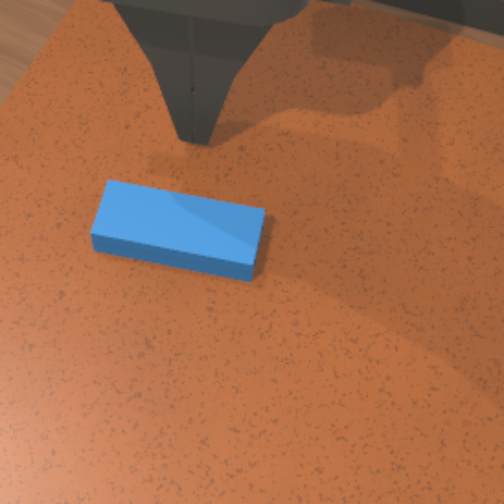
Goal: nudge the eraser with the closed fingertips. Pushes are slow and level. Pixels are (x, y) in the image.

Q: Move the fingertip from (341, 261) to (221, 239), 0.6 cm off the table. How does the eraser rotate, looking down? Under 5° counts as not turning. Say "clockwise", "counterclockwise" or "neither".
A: neither

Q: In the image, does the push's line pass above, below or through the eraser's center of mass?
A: Through it

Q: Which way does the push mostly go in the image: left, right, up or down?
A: left
